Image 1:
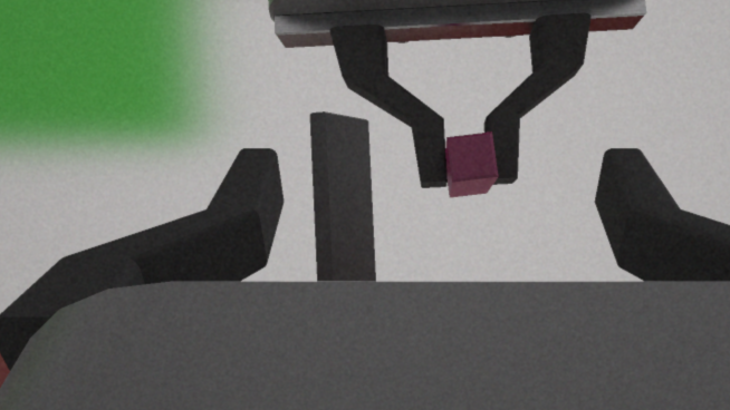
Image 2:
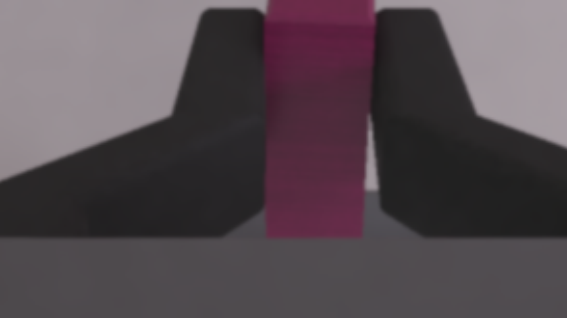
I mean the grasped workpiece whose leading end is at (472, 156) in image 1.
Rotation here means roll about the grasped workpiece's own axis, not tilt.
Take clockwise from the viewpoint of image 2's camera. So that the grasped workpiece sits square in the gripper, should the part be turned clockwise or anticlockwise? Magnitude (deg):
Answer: 4° anticlockwise
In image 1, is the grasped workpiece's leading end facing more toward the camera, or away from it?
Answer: toward
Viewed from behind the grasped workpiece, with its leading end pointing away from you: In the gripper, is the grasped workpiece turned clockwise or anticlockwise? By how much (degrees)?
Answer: 4° clockwise
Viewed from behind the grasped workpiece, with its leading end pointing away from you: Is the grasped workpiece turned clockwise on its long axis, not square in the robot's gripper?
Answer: yes
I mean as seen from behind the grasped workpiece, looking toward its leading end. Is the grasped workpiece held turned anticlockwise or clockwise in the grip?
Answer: clockwise
